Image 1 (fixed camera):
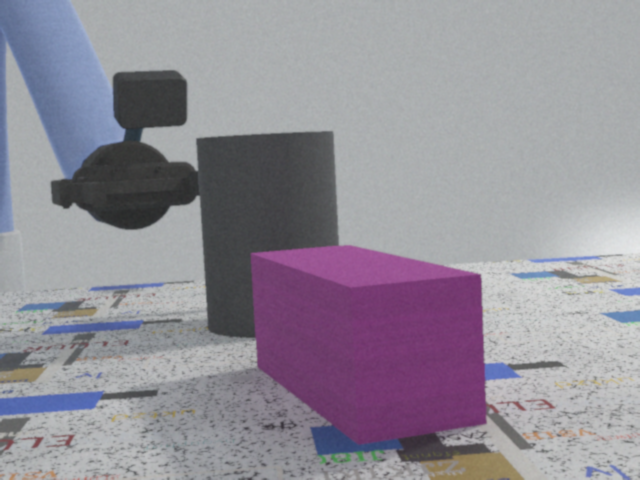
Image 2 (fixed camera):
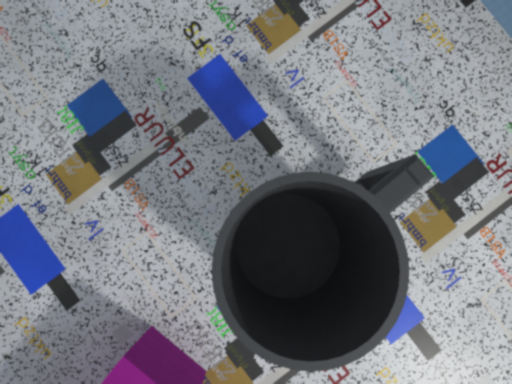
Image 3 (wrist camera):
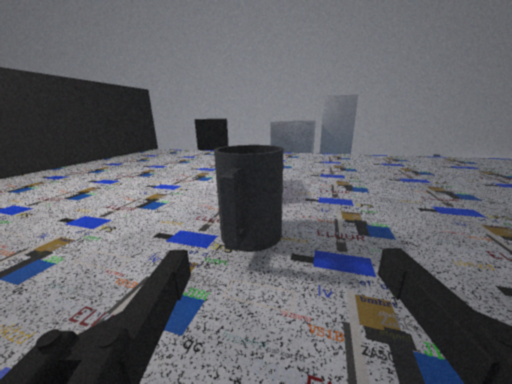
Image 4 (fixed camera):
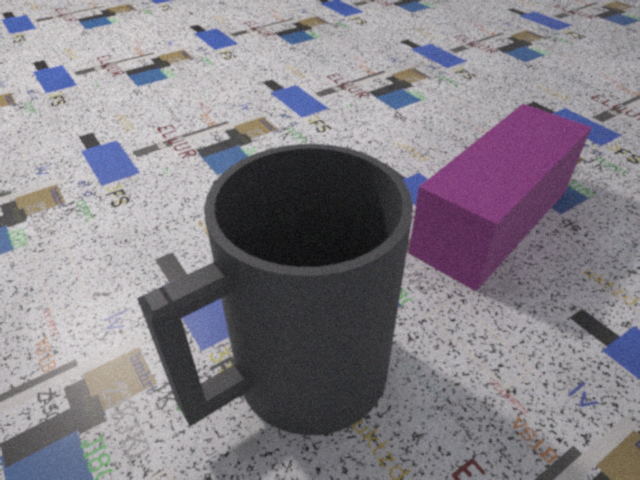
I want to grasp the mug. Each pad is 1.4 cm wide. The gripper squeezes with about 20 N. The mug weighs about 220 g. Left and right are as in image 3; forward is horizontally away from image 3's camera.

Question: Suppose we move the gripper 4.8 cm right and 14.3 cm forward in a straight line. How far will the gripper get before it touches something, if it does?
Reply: About 11.8 cm
